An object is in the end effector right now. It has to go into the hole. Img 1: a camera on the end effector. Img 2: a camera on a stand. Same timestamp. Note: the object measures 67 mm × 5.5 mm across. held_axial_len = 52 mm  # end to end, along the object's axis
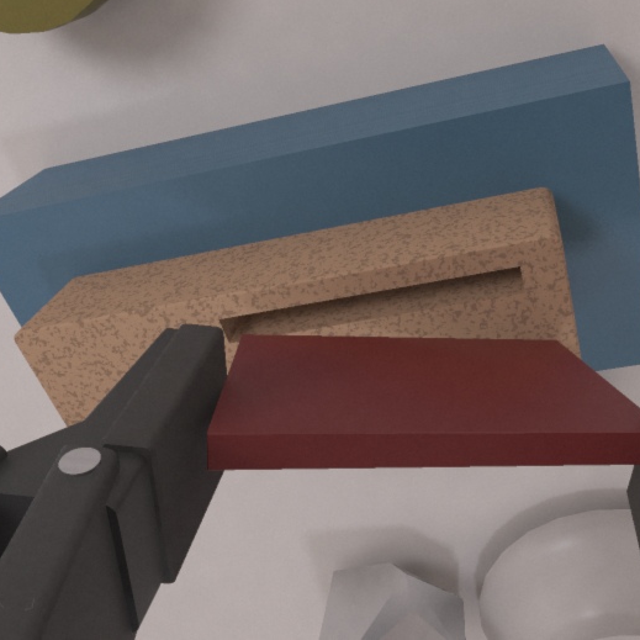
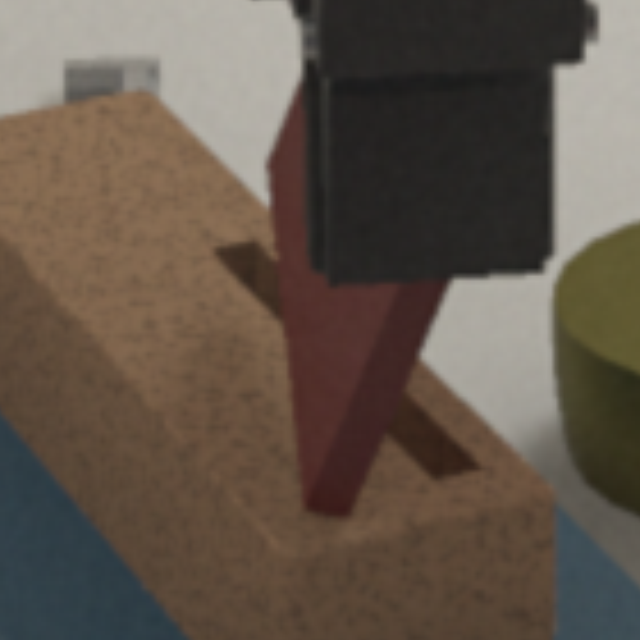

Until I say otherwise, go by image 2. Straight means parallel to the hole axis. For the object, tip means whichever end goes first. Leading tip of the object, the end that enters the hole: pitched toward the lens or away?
Away
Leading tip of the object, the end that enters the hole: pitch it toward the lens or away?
Toward the lens
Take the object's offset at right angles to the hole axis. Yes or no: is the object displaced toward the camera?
Yes
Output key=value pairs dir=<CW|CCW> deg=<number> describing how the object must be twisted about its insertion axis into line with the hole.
dir=CCW deg=18
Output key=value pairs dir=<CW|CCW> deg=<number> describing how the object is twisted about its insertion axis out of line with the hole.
dir=CW deg=18
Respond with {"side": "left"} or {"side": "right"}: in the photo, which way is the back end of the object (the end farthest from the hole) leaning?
{"side": "right"}
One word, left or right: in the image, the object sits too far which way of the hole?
left
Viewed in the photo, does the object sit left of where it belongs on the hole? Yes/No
Yes
